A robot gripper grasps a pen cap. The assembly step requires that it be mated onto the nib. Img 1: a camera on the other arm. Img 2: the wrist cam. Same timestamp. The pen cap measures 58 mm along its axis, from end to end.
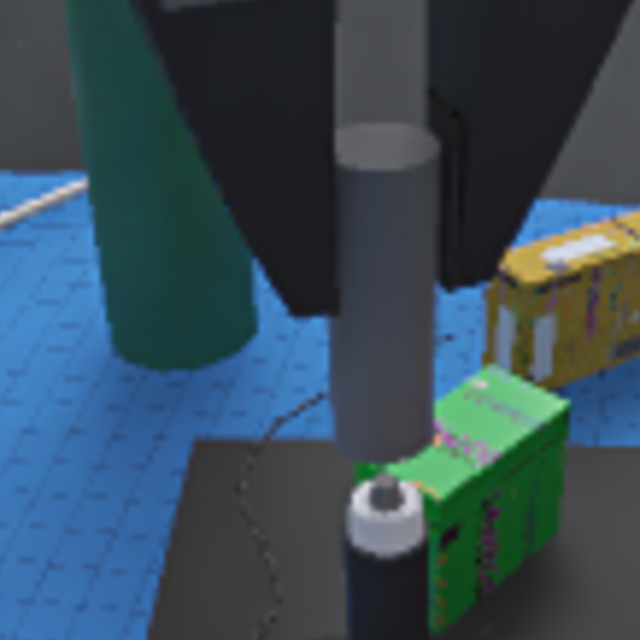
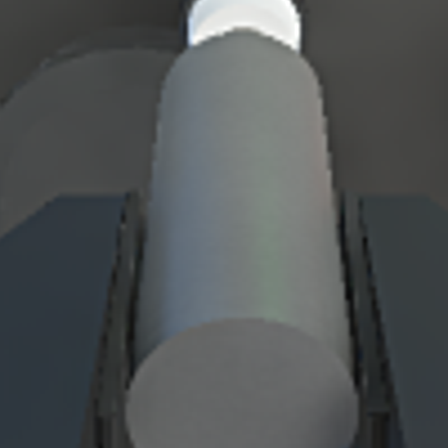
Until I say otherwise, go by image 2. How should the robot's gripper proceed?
It's lined up and straight, so push it straight on.
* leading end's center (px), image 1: [383, 434]
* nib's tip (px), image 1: [385, 480]
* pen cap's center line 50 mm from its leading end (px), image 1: [381, 187]
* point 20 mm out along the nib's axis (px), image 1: [384, 392]
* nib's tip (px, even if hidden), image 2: [243, 69]
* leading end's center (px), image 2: [241, 104]
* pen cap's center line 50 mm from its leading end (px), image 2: [242, 358]
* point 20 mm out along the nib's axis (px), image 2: [244, 144]
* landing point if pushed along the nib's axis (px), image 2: [241, 67]
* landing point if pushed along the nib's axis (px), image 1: [383, 479]

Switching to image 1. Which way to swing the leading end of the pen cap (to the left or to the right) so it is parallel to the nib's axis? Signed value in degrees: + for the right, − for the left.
0

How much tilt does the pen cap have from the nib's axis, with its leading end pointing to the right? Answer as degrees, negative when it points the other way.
0
